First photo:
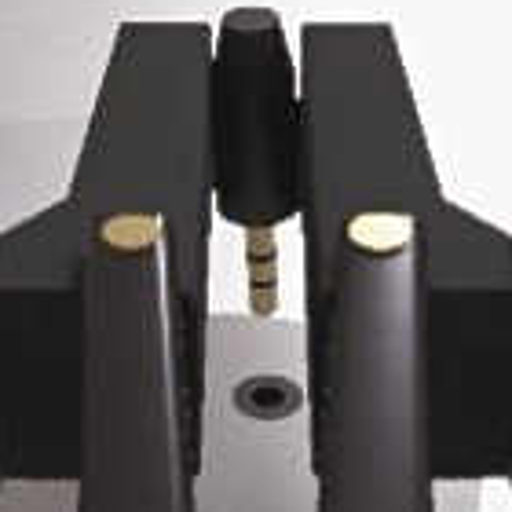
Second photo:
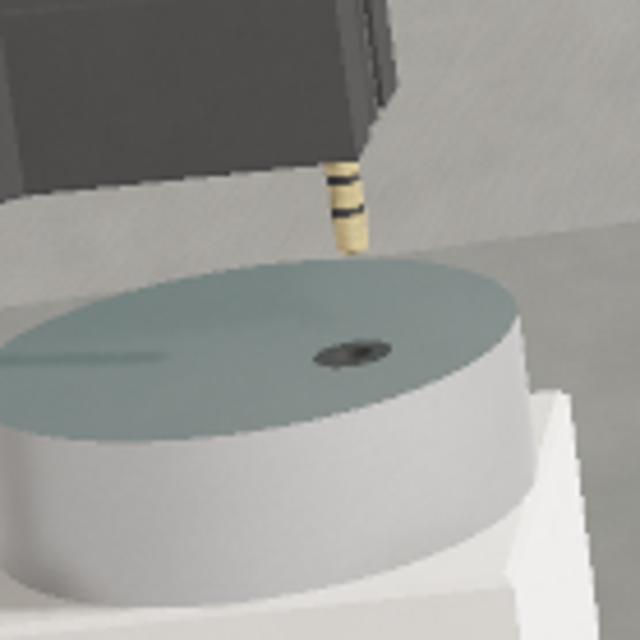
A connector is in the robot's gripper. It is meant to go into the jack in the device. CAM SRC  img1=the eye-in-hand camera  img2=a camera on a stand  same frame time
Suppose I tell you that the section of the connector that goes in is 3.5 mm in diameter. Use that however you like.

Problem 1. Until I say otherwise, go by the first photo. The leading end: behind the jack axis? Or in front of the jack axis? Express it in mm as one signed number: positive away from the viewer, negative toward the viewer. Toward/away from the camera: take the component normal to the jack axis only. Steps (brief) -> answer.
The first photo: leading end at (263, 310), jack at (267, 397)
The second photo: leading end at (353, 251), jack at (352, 354)
Let g be the gap along the axis, d the offset away from the first photo's camera, and s the offset to the right in the first photo
s ≈ -0.5 mm
In the first photo it looks 9.6 mm out along the axis: 0.78 g + 0.63 d = 9.6
In the second photo it looks 1.5 mm across the axis (right is positive): 0.98 d - 0.2 s = 1.5
Solving: g = 11.2 mm, d = 1.4 mm
=> 1.4

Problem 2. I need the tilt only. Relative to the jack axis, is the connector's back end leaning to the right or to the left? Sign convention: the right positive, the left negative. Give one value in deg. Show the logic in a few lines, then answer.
Leading end at (263, 310)
30 mm back along its center line: (253, 72)
If it were straight, that would be at (264, 70)
The difference has a component of 11.6 px to the left
At about 9.85 px/mm, that's 11.6 / 9.85 = 1.2 mm
Its back end leans asin(1.2 / 30) = 2° that way, so its leading end points to the right
=> -2
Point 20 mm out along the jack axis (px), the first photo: (268, 252)
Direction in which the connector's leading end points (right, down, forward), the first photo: [0.04, 0.89, 0.45]
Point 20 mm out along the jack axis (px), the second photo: (328, 175)
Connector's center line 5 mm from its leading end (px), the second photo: (347, 206)
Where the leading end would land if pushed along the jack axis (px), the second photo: (367, 351)
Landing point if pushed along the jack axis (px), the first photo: (263, 389)
